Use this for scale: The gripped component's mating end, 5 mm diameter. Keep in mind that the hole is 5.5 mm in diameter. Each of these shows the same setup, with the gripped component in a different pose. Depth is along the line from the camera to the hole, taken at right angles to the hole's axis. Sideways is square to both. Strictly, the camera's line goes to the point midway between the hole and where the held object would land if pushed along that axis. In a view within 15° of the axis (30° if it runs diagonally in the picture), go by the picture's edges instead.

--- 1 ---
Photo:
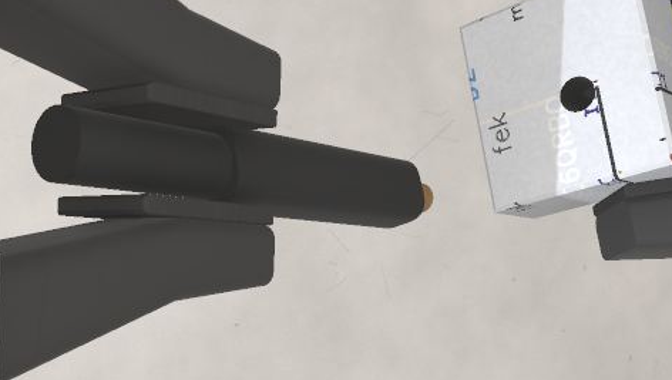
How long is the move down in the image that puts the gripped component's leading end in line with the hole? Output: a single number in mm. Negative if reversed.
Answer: -22.1
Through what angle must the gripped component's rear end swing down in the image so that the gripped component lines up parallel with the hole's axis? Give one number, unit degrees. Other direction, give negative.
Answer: 0
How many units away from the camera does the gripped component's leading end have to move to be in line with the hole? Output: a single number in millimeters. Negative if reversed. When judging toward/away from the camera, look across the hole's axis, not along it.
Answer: -18.4

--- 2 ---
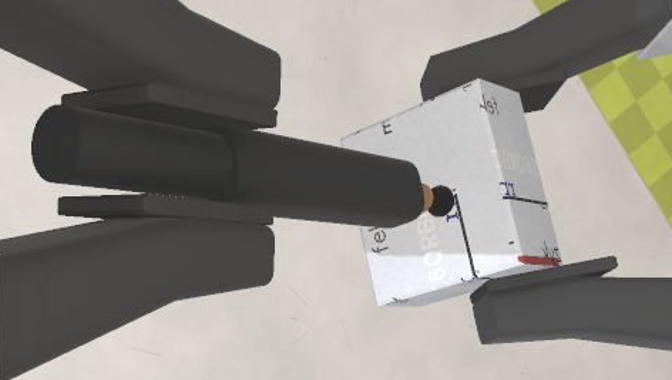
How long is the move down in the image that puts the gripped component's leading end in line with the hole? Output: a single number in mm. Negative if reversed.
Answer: 0.0
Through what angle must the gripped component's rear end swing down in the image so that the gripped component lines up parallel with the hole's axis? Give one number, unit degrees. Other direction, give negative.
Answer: 0
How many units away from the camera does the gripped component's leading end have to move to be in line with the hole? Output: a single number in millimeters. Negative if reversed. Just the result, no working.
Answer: 0.0

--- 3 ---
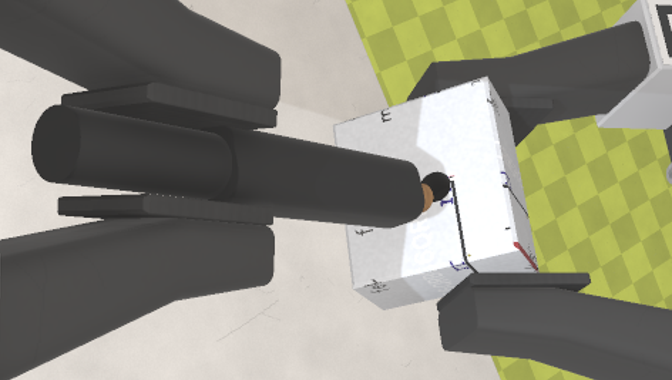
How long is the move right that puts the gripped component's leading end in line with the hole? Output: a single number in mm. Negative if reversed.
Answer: 1.3
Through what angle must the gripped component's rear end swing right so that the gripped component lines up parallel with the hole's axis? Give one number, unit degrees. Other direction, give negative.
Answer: 14
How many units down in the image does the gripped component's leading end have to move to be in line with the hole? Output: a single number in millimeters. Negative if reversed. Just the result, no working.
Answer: -3.5

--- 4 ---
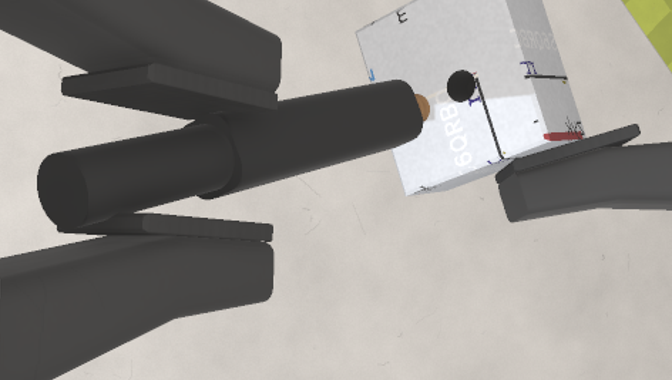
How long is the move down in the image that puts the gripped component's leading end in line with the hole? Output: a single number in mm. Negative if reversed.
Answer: -3.9
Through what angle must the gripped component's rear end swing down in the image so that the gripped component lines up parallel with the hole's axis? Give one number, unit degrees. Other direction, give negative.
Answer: -6
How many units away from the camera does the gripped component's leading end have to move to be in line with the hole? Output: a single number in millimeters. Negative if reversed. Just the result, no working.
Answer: -1.3

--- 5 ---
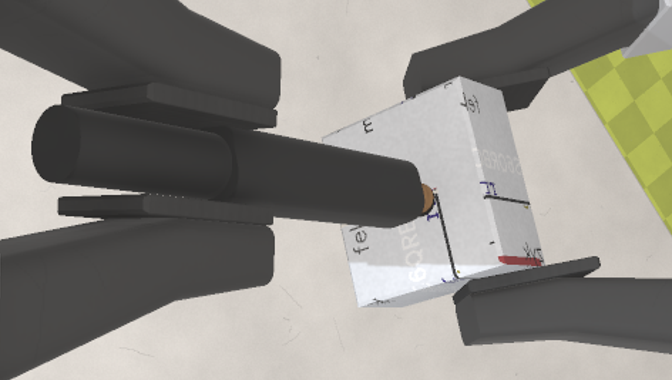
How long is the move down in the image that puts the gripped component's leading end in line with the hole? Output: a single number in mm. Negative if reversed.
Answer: 0.4
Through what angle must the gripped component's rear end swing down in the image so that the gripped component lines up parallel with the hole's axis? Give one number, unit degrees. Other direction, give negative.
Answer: 0
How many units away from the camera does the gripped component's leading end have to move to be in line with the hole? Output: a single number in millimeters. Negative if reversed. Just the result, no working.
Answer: 1.3

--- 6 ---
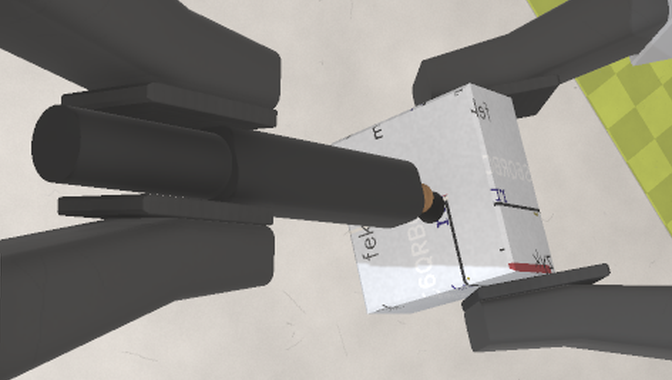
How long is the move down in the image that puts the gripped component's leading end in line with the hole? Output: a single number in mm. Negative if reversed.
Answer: 1.2
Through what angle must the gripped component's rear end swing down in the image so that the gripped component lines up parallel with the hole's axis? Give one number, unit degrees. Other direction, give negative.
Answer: 0

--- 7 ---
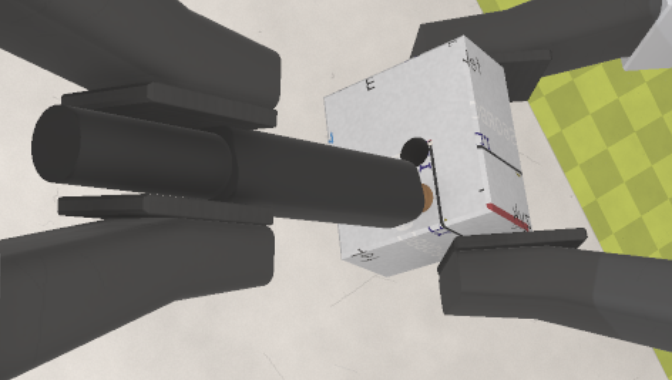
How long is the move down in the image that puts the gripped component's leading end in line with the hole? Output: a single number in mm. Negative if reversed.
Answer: -6.2
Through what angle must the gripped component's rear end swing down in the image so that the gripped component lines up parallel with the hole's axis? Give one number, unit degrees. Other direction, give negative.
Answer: -10
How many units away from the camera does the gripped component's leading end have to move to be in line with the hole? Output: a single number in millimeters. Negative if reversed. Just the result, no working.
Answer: 6.5

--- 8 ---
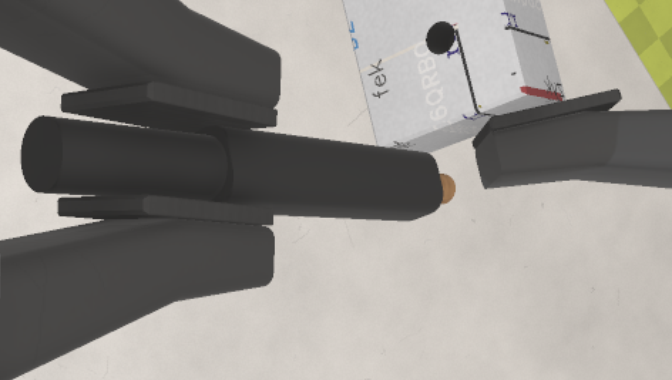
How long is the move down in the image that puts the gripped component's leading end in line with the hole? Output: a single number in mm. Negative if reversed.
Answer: -24.5
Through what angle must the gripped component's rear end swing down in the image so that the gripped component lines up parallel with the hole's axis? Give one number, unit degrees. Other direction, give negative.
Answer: 1
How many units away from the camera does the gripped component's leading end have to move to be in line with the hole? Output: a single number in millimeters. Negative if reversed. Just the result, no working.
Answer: 8.8
